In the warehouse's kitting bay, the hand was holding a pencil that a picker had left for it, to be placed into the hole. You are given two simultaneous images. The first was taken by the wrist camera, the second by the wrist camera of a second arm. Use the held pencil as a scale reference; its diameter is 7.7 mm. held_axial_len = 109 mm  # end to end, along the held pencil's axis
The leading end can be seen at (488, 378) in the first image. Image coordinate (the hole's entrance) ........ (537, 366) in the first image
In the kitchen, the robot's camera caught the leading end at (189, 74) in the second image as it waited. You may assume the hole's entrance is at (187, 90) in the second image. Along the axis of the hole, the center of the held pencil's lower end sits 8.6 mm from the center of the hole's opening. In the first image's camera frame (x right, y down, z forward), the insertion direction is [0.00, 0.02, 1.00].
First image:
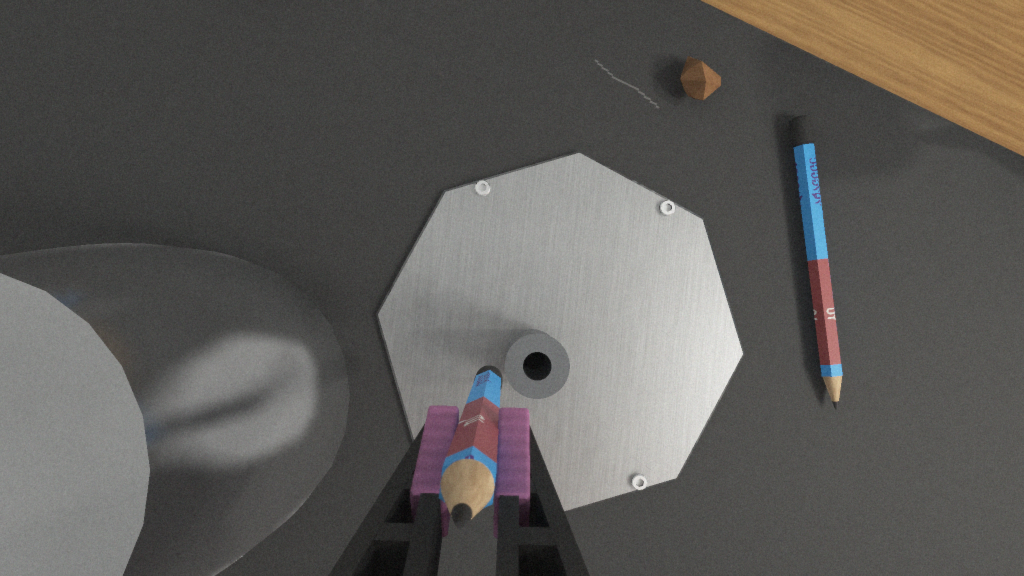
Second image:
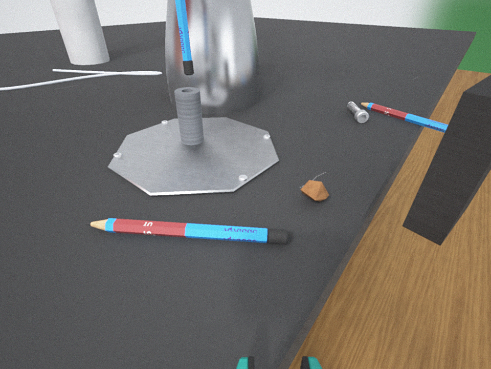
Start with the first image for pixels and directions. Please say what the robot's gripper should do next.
Move the pencil 14.1 mm right and 2.6 mm toward the top of the picture. Then guide it straight in.
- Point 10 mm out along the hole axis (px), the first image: (538, 369)
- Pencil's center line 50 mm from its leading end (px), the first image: (482, 412)
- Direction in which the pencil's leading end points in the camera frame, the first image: [-0.01, 0.00, 1.00]
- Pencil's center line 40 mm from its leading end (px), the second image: (182, 15)
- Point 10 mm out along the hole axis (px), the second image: (185, 77)
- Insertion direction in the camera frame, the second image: [-0.01, 0.82, 0.57]
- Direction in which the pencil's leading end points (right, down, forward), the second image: [0.01, 0.82, 0.58]
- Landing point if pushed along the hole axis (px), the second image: (190, 85)
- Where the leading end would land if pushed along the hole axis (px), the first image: (490, 375)
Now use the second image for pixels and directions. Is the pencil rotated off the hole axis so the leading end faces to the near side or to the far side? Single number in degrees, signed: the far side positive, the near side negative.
+0.1
